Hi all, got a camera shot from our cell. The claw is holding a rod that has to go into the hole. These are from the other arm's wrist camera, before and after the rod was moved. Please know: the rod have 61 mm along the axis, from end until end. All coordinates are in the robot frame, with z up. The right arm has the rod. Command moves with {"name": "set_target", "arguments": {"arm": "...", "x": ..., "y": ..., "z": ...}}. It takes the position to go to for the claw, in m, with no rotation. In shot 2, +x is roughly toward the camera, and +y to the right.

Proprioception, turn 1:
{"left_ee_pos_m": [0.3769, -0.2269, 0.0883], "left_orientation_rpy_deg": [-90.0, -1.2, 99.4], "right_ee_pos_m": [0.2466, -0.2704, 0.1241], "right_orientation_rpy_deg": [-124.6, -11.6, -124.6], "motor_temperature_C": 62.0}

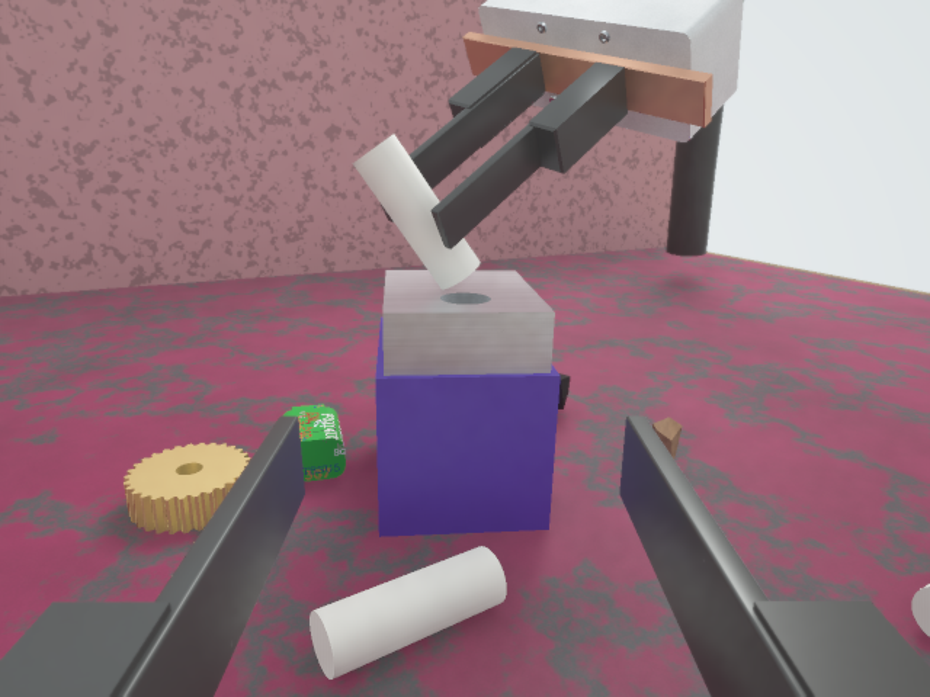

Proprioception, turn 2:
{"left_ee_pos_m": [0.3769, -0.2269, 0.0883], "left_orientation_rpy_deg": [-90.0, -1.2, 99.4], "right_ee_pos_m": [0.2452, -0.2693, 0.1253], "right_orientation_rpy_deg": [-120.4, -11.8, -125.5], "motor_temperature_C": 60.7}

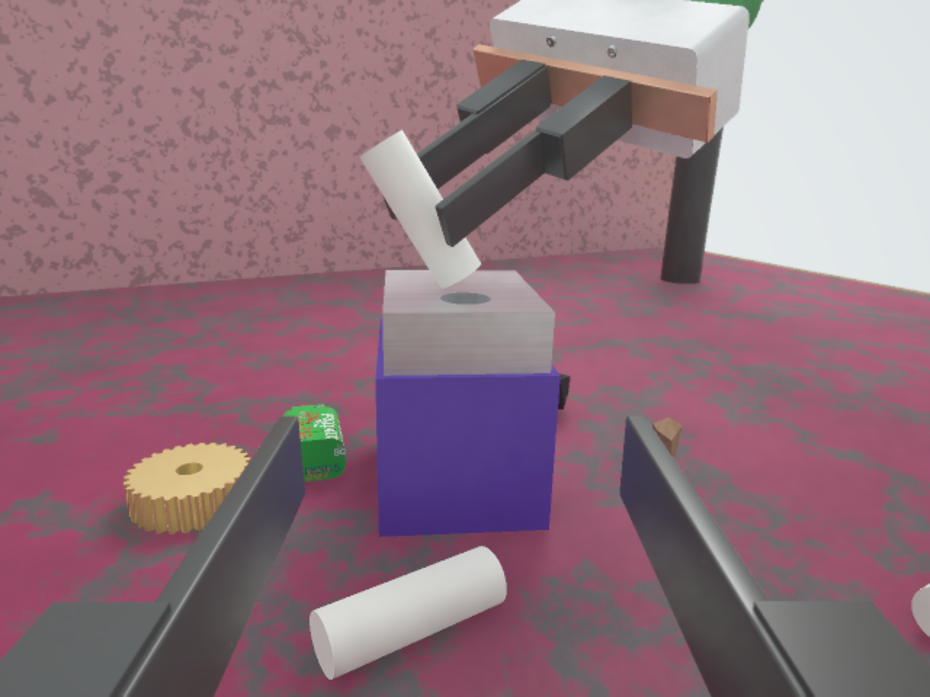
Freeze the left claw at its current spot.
{"name": "set_target", "arguments": {"arm": "left", "x": 0.3769, "y": -0.2269, "z": 0.0883}}

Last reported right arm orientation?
[-120.4, -11.8, -125.5]

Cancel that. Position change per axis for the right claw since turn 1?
[-0.0014, 0.0011, 0.0012]

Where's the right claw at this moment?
[0.2452, -0.2693, 0.1253]
